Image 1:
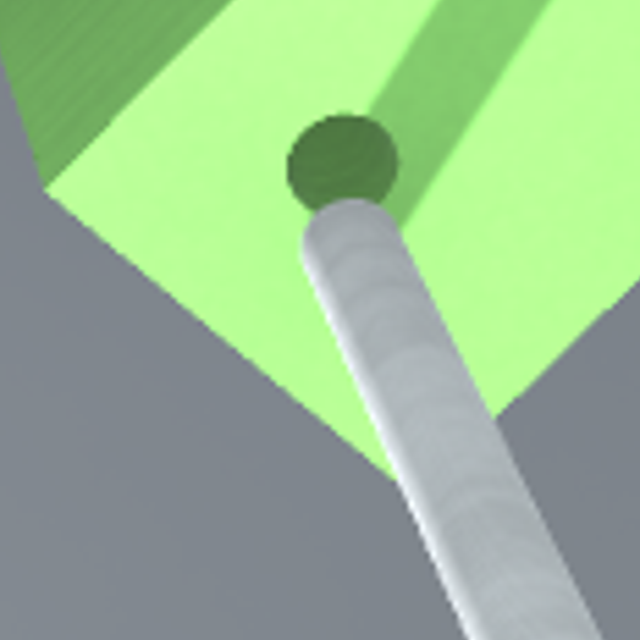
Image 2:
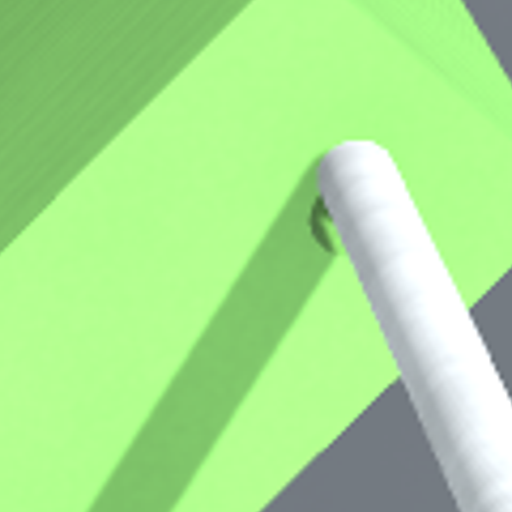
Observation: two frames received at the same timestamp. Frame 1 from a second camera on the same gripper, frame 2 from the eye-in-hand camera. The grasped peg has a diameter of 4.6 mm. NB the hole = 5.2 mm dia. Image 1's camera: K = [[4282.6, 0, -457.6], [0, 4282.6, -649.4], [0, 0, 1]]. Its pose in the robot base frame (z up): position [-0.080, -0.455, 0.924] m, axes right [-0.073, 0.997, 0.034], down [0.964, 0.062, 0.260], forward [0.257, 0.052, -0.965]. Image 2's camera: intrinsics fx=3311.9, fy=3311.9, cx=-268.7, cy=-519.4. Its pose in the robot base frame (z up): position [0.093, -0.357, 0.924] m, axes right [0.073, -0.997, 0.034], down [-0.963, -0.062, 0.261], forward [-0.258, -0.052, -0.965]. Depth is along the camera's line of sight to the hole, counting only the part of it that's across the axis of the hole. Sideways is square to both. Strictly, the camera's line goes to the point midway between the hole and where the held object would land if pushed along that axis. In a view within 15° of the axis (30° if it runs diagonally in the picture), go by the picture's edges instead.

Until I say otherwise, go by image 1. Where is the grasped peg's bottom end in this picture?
(350, 245)
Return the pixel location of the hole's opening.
(342, 166)
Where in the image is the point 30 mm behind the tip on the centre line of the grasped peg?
(518, 605)
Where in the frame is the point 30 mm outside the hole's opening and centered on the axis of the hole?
(509, 511)
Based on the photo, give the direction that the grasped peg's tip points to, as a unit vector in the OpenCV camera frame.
[-0.03, -0.26, 0.96]
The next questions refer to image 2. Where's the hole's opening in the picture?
(353, 218)
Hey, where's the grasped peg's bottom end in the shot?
(356, 175)
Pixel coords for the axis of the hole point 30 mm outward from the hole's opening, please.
(481, 501)
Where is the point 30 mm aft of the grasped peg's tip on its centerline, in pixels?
(486, 455)
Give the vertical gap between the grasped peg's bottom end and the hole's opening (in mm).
1 mm
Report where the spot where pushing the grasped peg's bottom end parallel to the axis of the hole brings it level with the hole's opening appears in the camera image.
(351, 166)
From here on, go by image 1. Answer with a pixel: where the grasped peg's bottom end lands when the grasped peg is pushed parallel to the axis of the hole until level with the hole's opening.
(344, 233)
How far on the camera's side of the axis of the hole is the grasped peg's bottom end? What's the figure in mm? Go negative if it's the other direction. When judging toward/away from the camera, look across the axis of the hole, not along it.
-3
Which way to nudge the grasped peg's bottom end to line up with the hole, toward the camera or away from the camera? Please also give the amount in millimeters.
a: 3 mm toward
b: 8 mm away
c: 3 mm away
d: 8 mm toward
a
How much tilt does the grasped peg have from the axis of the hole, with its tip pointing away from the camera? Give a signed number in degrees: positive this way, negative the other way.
0.0
